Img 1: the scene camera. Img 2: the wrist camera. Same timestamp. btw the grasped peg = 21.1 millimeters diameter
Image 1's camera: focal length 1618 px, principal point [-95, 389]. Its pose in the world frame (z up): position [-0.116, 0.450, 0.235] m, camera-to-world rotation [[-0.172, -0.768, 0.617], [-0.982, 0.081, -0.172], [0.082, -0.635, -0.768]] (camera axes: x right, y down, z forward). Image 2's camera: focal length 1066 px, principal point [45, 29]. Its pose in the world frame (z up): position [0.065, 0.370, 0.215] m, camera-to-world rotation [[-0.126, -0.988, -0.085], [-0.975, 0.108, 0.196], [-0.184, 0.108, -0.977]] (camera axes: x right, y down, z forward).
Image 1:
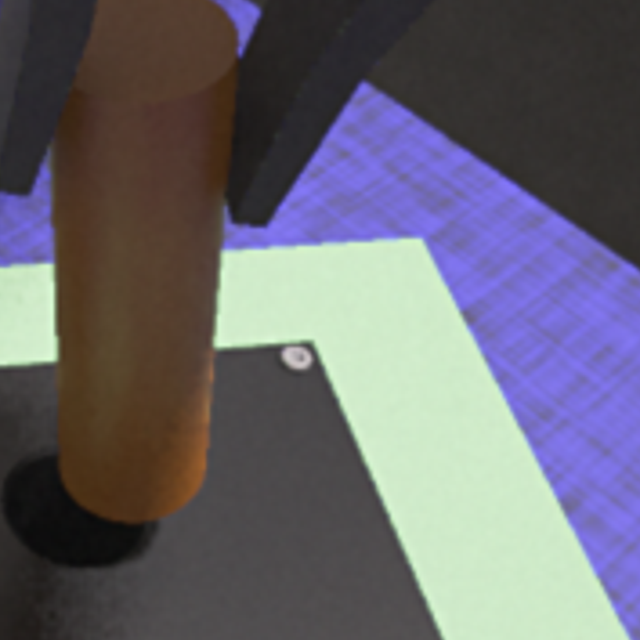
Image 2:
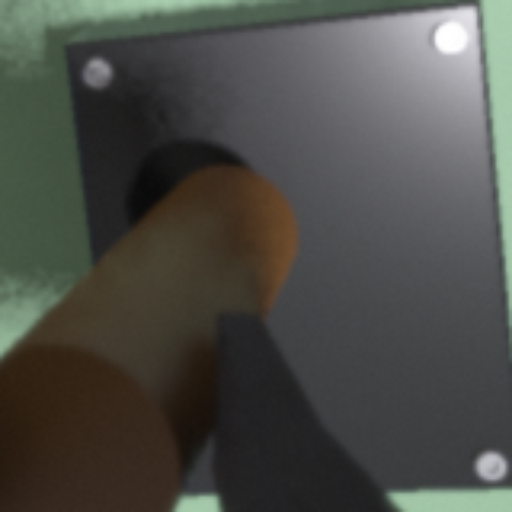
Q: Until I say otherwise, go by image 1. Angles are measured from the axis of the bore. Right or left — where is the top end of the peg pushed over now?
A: It is pushed over to the left.
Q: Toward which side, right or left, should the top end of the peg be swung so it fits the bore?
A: right
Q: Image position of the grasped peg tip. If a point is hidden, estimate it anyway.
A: [131, 462]
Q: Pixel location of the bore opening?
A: [77, 505]
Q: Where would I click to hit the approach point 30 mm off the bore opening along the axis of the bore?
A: [112, 378]
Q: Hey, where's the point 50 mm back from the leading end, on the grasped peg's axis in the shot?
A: [137, 216]
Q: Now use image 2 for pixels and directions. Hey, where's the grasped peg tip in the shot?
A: [229, 231]
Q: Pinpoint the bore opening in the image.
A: [193, 205]
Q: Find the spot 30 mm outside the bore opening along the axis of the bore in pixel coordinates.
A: [183, 261]
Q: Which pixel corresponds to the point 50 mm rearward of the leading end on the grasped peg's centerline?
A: [144, 348]
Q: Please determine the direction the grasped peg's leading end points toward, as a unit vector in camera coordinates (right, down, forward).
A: [0.35, -0.09, 0.93]
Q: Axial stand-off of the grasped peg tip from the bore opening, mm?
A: 12 mm
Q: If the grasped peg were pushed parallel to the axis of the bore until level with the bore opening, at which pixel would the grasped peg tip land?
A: [230, 211]
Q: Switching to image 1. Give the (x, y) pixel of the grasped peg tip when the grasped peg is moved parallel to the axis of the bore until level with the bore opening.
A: [117, 509]
